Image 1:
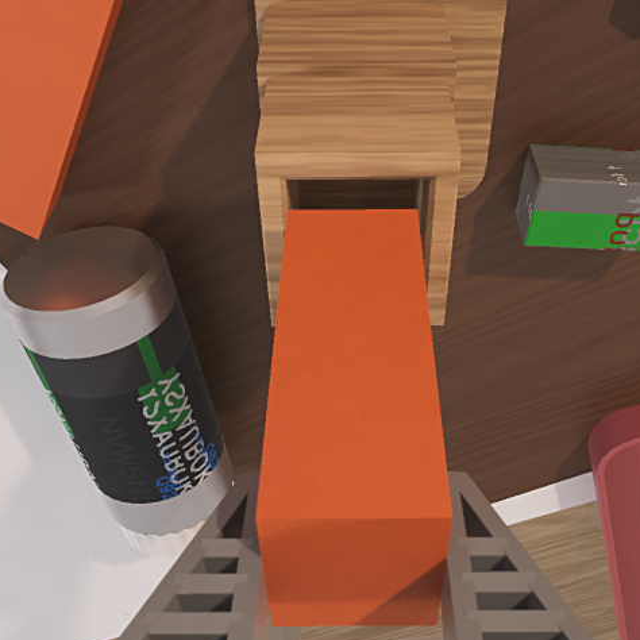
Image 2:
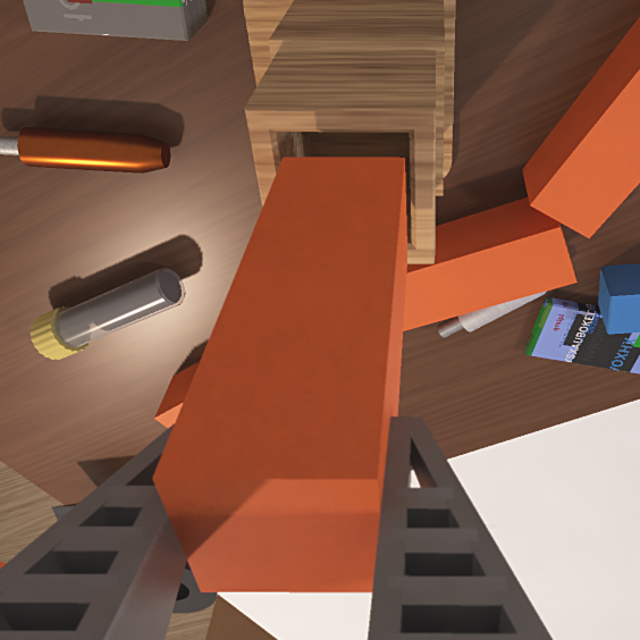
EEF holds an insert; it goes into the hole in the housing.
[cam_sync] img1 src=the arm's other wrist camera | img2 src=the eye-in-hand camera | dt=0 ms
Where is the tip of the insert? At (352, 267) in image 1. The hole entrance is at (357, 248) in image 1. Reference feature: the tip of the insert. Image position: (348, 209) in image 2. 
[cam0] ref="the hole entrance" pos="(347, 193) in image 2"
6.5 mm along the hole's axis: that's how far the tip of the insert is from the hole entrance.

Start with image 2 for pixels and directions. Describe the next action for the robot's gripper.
It's lined up and straight, so push it straight in.
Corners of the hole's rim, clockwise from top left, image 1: (285, 182), (430, 181), (421, 306), (294, 306)
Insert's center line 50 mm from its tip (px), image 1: (353, 464)
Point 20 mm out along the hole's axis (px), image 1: (358, 311)
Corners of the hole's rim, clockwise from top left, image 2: (274, 133), (409, 134), (411, 245), (292, 245)
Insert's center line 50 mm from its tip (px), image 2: (308, 406)
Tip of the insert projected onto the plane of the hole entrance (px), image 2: (352, 192)
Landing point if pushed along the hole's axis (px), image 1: (352, 248)
